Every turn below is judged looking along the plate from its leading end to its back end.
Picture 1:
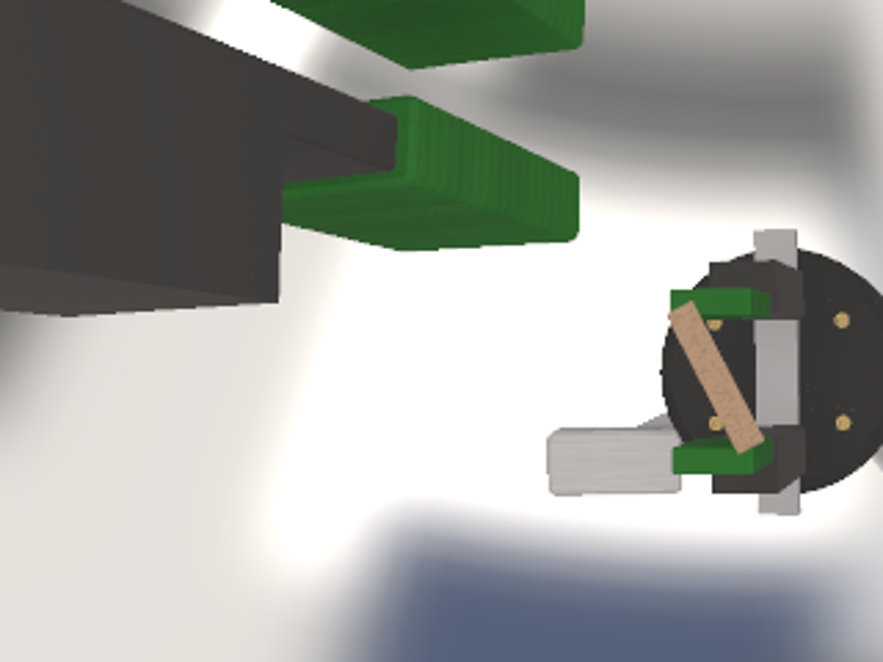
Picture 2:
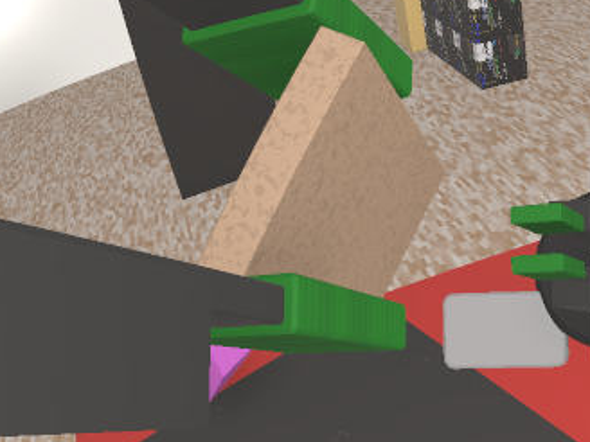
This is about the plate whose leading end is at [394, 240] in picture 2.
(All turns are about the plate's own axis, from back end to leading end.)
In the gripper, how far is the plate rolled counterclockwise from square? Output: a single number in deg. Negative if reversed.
27
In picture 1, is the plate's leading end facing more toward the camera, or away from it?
toward
